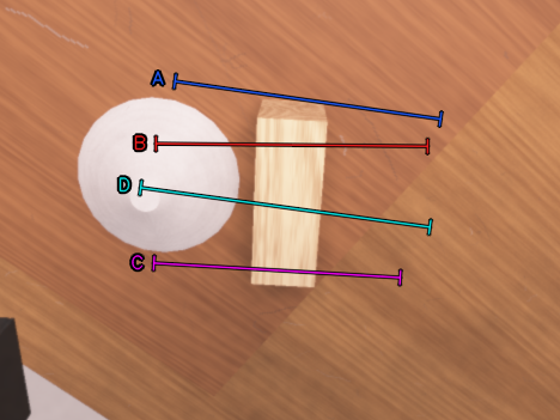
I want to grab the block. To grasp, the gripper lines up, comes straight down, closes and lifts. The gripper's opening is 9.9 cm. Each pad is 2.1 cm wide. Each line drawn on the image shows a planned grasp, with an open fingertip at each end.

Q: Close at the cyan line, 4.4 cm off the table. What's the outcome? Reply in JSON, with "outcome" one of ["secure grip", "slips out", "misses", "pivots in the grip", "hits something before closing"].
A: {"outcome": "misses"}
